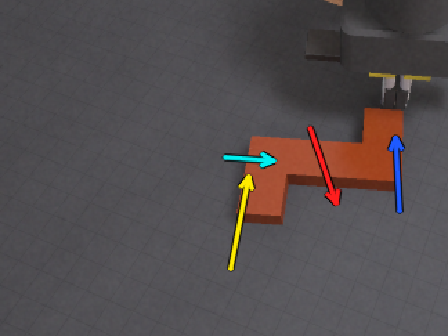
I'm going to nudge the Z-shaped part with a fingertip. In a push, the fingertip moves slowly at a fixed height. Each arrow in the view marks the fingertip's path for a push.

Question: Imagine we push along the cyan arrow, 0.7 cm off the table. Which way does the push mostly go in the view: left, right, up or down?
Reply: right

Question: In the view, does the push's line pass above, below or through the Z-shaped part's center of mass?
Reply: Through it

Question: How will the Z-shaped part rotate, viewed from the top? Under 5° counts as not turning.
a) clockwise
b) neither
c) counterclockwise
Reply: b
